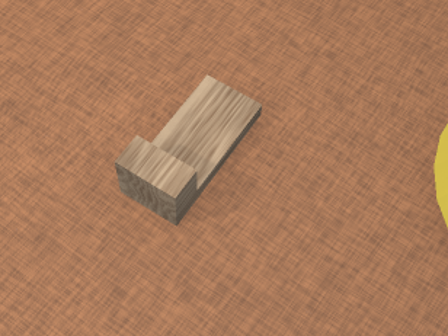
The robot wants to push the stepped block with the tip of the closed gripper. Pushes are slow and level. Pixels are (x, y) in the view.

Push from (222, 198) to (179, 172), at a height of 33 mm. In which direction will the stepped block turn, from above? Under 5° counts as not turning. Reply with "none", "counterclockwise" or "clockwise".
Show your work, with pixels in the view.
In the view, it goes mostly left.
The center of mass is at (181, 156). Projected to the push's height, it's at (181, 143).
The push's line passes below the center of mass.
Pushing left, below the center of mass, turns it clockwise.
Answer: clockwise
